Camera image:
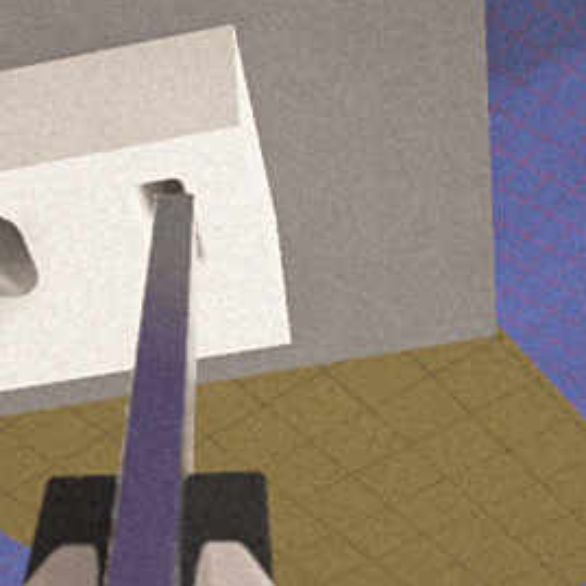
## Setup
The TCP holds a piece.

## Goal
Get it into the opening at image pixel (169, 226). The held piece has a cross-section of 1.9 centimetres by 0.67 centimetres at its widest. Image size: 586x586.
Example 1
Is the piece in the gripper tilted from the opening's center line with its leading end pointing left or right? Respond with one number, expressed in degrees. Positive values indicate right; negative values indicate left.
1
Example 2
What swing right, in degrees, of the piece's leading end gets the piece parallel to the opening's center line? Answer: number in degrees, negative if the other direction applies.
-1
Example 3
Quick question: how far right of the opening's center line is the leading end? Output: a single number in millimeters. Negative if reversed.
1.7
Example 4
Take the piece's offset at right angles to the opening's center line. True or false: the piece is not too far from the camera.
True
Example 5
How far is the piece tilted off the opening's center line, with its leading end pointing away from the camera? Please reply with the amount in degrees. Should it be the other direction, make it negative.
8
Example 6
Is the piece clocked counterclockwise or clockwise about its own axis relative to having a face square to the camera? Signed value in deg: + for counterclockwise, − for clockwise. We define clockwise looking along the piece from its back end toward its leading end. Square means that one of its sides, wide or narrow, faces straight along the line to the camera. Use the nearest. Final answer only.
7
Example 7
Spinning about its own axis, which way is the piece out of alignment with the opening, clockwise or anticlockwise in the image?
It's out clockwise.
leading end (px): (177, 240)
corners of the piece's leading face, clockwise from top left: (155, 193), (194, 192), (198, 285), (162, 286)
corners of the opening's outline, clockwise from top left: (132, 188), (180, 179), (204, 262), (159, 270)
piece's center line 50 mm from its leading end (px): (162, 441)
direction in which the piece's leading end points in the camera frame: [-0.01, -0.45, 0.89]
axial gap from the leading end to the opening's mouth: 24.5 mm
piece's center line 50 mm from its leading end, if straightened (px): (169, 480)
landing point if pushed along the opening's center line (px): (180, 164)
